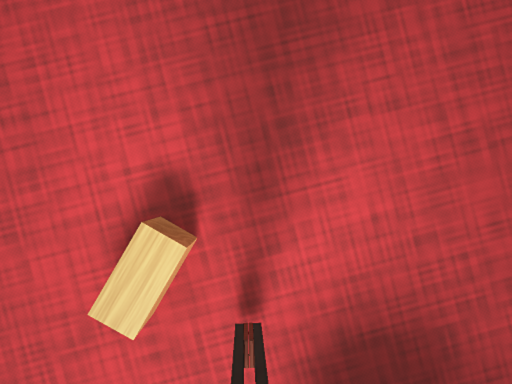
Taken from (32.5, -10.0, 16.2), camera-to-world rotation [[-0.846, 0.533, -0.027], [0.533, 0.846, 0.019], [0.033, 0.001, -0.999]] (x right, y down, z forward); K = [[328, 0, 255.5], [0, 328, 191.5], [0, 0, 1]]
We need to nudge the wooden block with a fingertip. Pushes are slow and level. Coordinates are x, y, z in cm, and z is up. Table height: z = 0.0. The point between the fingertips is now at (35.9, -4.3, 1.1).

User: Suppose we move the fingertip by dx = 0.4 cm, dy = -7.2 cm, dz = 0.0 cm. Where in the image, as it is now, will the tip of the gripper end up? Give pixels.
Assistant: (156, 206)

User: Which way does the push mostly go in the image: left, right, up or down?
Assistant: up

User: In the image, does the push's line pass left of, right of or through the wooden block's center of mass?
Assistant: Right of it

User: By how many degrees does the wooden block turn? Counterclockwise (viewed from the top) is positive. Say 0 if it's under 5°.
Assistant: 47

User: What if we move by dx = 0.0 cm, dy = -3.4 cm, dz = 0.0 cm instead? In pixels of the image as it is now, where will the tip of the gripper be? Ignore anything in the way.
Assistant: (208, 272)
